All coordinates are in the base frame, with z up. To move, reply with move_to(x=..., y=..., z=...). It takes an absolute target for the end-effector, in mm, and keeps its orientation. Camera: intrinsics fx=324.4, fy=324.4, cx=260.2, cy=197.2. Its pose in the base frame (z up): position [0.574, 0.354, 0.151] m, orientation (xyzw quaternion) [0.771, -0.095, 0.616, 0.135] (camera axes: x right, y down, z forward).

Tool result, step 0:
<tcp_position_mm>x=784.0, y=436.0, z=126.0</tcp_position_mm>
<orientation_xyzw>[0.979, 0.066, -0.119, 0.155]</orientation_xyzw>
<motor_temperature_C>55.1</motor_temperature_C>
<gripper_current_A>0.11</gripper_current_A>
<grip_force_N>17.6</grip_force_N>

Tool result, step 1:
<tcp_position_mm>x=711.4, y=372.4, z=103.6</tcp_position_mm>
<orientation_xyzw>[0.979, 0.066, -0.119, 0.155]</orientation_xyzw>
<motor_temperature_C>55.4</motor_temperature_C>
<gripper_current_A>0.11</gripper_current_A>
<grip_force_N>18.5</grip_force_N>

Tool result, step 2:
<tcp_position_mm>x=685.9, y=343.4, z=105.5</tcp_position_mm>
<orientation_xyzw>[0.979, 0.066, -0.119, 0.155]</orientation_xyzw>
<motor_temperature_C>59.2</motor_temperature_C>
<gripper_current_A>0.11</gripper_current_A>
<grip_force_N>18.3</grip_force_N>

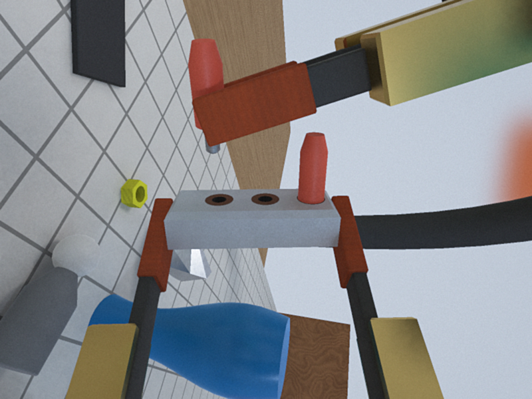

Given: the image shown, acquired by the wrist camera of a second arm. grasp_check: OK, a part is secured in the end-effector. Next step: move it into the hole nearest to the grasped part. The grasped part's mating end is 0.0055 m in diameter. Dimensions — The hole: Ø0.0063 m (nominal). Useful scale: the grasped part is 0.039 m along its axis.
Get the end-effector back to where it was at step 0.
move_to(x=784.0, y=436.0, z=126.0)
